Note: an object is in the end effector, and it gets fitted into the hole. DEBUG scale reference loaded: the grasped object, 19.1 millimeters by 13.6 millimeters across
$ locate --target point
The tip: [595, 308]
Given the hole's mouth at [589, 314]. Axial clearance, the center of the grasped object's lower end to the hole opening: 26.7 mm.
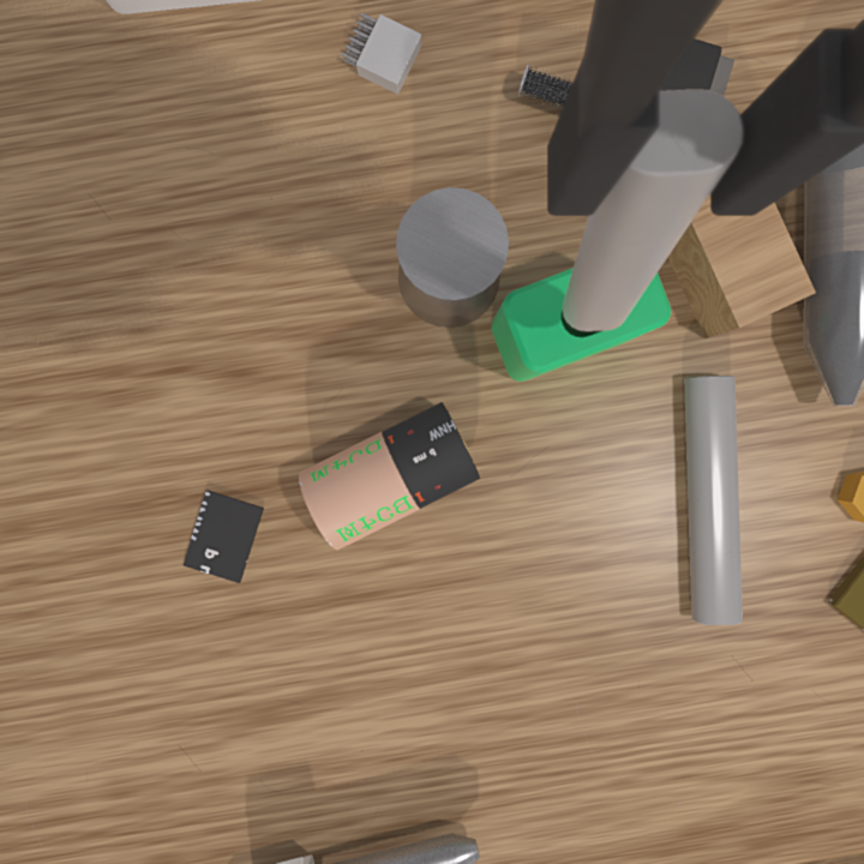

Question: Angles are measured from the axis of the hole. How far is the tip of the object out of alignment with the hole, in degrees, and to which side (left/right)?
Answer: 6 degrees, right
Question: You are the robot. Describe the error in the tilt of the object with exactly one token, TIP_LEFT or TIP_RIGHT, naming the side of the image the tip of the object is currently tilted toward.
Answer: TIP_RIGHT
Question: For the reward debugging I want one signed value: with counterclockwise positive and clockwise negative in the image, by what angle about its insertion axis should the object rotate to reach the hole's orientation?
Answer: 21°
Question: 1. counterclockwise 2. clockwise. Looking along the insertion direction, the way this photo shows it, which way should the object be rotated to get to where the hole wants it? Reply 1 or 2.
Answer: 1
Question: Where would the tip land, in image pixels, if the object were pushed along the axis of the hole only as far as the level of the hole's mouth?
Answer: [575, 322]
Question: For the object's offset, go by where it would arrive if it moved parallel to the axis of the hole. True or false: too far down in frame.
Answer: True
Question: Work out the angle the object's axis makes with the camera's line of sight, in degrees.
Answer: 17
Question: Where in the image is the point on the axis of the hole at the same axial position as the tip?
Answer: [610, 298]
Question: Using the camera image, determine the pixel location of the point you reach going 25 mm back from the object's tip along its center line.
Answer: [607, 281]
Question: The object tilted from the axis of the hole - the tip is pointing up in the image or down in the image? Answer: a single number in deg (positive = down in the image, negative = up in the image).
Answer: 6
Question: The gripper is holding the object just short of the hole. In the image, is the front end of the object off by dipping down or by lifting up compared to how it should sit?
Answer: down
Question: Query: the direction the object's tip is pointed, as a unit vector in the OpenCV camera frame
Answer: [0.11, 0.10, 0.99]
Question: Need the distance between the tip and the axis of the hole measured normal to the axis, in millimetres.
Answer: 5.4
